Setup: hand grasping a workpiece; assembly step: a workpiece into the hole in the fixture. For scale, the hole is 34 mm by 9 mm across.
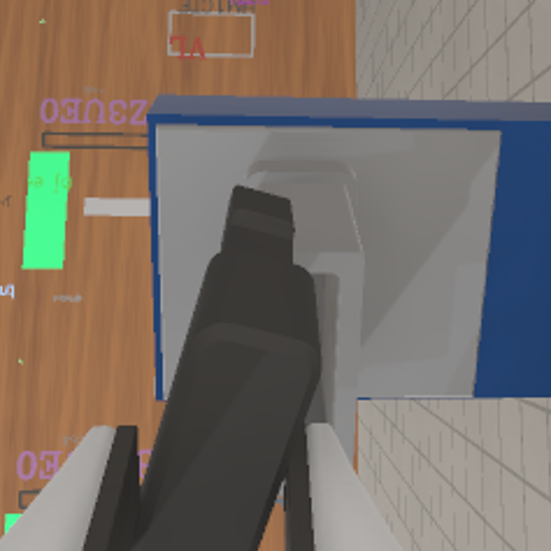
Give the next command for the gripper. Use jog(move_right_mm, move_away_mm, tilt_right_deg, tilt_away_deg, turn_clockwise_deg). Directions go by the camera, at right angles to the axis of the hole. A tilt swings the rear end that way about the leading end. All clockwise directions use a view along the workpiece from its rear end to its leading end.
jog(10.1, 14.6, 1, 0, -16)
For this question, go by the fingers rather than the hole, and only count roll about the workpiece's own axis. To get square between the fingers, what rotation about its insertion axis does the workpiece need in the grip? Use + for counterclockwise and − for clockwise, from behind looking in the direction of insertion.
16°
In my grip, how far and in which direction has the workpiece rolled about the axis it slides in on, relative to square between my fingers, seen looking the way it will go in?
16° clockwise
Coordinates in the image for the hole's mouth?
(305, 380)
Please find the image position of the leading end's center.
(232, 289)
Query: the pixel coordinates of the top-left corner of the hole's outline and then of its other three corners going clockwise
(275, 272), (341, 272), (331, 478), (271, 479)
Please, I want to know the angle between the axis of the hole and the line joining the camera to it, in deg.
34 deg
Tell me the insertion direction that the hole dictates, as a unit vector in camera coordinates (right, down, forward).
[-0.07, -0.30, 0.95]
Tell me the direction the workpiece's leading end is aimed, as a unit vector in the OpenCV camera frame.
[-0.06, -0.30, 0.95]
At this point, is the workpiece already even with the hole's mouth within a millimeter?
Yes
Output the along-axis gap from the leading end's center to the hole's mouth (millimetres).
0 mm
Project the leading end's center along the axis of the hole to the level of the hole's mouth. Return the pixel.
(232, 288)
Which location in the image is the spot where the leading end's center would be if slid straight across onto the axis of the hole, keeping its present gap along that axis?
(305, 381)
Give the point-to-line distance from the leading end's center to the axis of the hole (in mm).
18 mm
